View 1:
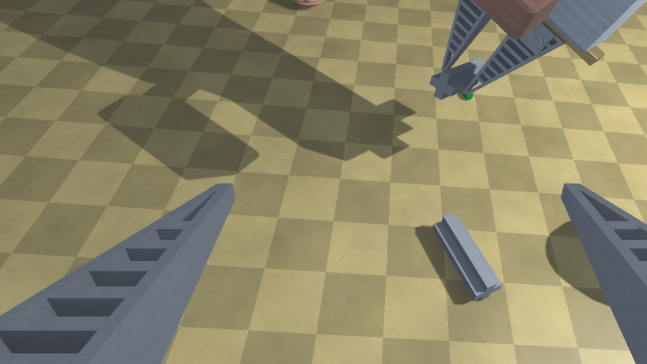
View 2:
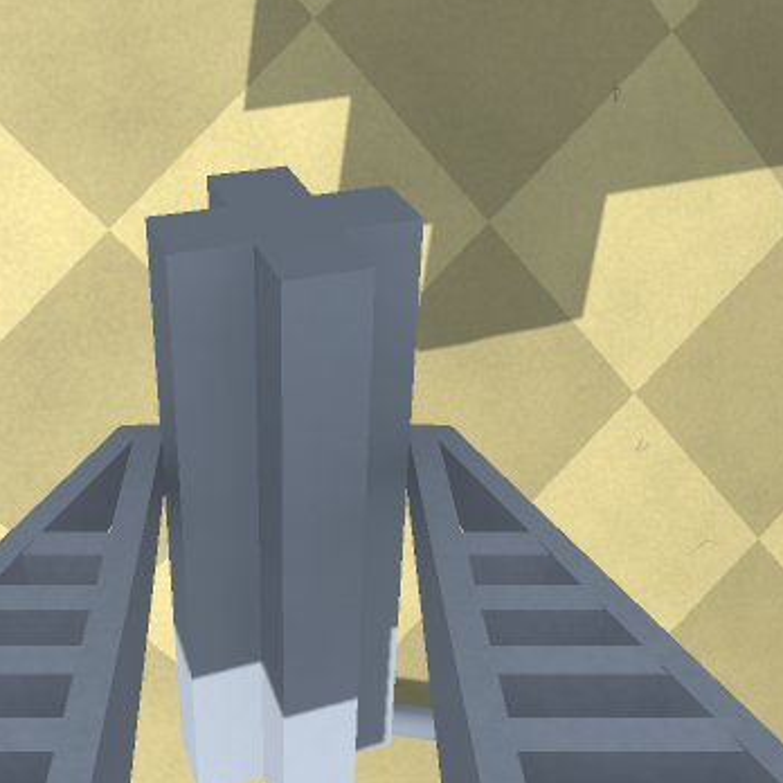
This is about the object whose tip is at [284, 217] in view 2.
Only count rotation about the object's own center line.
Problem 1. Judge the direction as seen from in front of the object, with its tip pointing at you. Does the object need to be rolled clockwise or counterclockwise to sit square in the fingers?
Clockwise

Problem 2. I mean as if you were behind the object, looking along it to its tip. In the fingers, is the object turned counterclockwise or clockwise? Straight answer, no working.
Clockwise

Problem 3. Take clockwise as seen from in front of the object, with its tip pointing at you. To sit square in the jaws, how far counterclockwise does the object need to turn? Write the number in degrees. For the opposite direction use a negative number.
-17.9

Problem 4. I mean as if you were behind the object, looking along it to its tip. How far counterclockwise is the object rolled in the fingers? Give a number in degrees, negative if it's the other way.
-17.9
